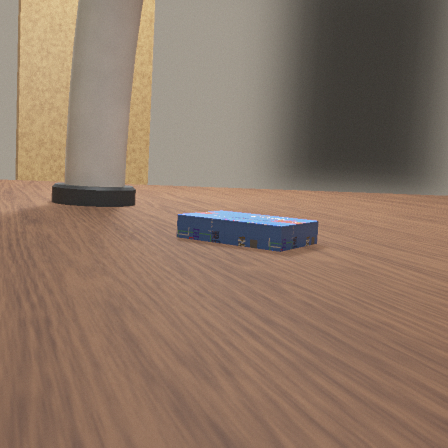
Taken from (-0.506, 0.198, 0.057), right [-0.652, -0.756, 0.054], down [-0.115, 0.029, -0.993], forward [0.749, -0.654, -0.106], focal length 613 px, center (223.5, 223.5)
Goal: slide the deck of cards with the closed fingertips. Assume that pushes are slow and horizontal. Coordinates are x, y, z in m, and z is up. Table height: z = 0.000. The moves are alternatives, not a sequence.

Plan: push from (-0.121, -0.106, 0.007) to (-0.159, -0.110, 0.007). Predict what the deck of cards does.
It slides, and turns clockwise by about 10° (seen from above).

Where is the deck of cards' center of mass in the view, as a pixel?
(247, 229)

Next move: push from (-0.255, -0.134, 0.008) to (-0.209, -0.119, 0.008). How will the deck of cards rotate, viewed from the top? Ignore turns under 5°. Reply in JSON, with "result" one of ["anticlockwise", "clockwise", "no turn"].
{"result": "anticlockwise"}

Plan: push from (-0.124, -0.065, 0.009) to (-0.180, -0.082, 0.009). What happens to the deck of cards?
It slides, and turns counterclockwise by about 5° (seen from above).

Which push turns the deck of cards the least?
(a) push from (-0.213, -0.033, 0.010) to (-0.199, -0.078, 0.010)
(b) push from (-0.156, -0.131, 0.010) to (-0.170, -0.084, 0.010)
(a)

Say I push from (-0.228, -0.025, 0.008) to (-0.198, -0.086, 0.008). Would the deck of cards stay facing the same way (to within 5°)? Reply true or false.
true

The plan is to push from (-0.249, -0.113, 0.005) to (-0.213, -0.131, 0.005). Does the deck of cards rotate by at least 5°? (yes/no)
yes

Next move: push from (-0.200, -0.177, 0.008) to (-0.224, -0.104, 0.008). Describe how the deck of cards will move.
It slides, and turns clockwise by about 30° (seen from above).

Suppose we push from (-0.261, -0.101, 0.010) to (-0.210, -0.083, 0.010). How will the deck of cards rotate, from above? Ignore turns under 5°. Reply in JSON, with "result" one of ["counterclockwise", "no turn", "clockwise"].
{"result": "clockwise"}

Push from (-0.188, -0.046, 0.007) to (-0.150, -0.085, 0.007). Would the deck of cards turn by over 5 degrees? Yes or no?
Yes

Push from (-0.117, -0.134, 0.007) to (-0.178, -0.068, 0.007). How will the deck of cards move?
It slides, and turns counterclockwise by about 40° (seen from above).
